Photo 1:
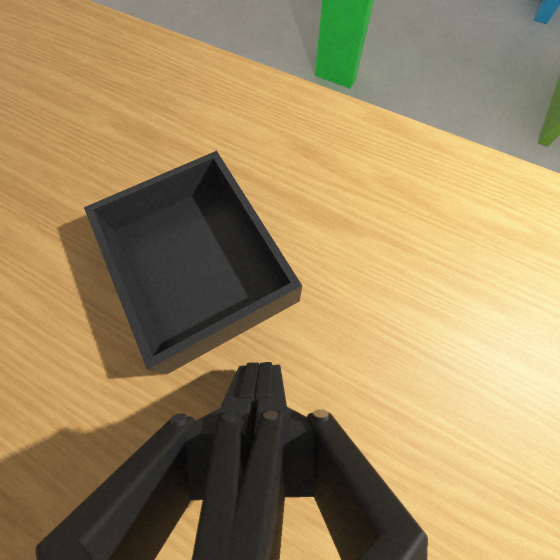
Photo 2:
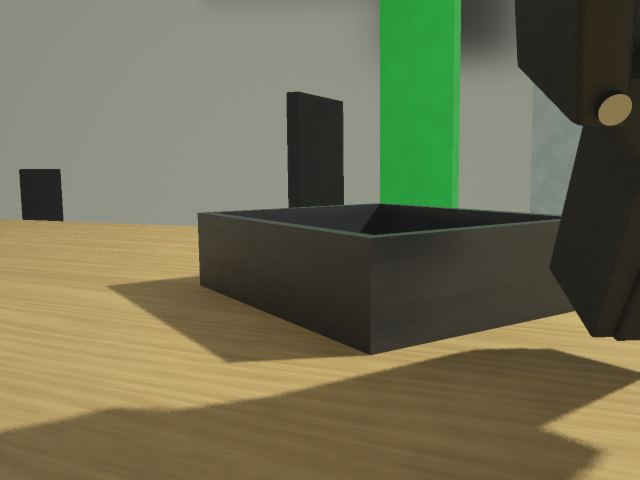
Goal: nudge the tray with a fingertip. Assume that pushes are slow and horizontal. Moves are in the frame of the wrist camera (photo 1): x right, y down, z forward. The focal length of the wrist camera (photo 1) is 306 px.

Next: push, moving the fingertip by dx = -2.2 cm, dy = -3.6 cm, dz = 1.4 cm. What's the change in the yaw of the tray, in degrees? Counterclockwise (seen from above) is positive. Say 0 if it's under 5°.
0

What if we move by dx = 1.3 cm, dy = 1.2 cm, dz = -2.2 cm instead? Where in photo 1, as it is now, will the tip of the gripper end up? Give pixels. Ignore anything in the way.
(290, 439)

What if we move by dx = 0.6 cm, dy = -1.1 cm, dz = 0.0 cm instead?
(273, 363)

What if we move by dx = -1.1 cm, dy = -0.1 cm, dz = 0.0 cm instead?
(237, 384)

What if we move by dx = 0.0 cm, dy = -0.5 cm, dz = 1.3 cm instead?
(262, 368)
